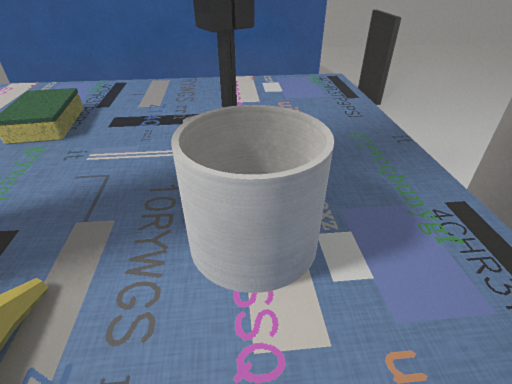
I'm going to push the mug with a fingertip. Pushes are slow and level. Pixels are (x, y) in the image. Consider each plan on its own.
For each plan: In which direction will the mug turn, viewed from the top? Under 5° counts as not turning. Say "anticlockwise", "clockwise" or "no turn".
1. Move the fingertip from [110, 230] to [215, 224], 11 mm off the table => no turn
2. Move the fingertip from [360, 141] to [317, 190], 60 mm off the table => clockwise
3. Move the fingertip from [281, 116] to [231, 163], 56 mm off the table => anticlockwise
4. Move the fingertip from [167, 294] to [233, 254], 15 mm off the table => anticlockwise
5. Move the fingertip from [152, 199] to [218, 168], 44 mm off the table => clockwise
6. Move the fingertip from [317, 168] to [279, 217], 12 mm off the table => clockwise
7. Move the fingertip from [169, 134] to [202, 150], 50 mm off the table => no turn
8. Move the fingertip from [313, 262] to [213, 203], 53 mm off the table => clockwise
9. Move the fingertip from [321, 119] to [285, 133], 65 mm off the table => no turn
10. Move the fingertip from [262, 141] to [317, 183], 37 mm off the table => clockwise
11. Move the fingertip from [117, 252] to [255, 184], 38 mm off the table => no turn
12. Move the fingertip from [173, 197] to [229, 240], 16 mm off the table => anticlockwise
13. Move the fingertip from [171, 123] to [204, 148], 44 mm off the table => no turn
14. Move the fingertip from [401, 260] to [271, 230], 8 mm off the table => no turn
